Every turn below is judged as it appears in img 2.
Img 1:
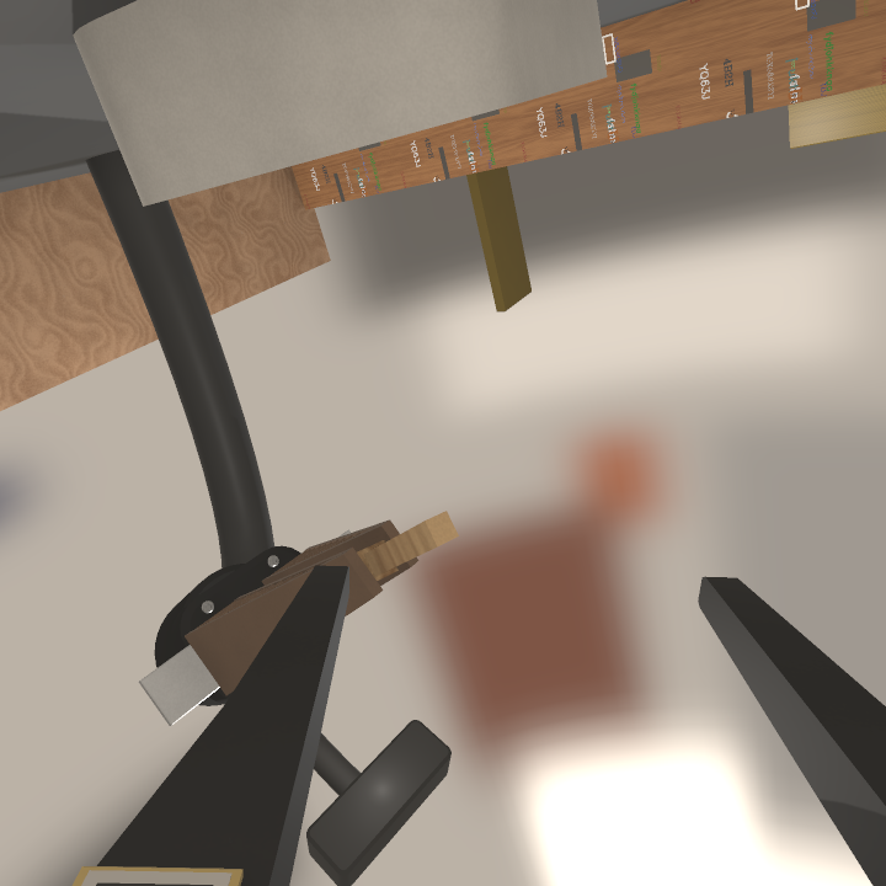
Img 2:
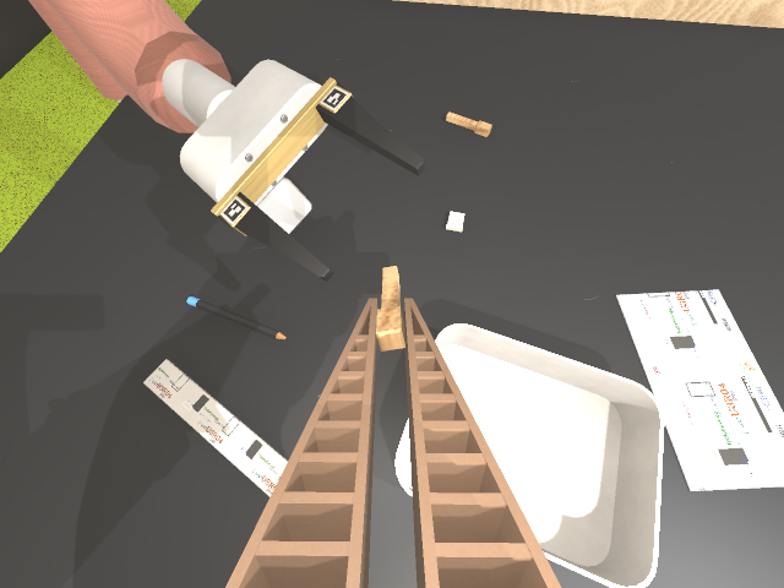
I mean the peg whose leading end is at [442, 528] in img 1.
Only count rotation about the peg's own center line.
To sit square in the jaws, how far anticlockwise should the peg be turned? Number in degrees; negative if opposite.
-11
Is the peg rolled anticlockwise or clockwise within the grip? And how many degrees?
anticlockwise, 11 deg
